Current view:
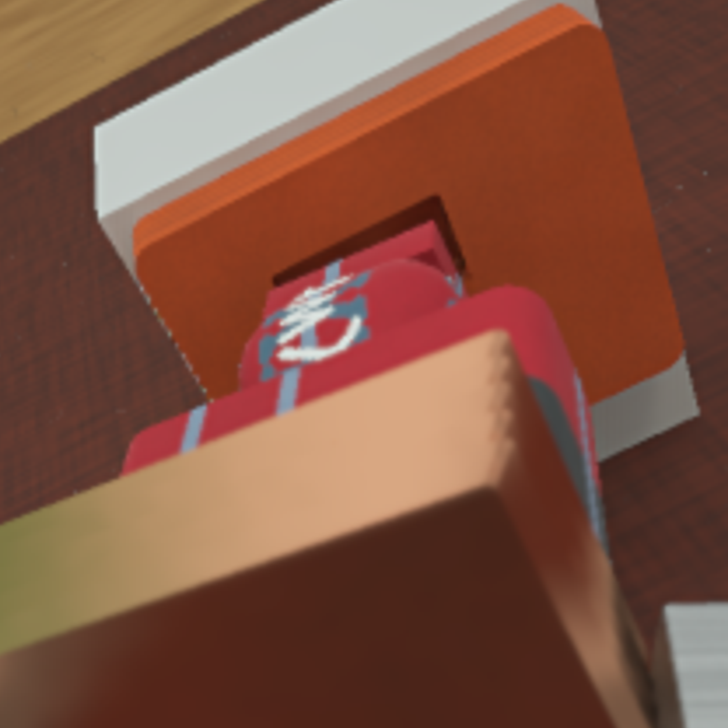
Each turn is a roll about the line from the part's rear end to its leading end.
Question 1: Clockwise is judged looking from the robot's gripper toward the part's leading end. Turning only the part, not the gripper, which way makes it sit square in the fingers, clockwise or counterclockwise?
Clockwise

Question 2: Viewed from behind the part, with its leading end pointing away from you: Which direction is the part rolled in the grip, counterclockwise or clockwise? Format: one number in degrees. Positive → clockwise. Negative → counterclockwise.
-22

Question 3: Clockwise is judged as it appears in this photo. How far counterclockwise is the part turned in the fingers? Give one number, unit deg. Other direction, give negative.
22

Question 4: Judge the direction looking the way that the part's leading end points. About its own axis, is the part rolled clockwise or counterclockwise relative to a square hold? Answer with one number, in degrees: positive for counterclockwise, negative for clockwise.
22
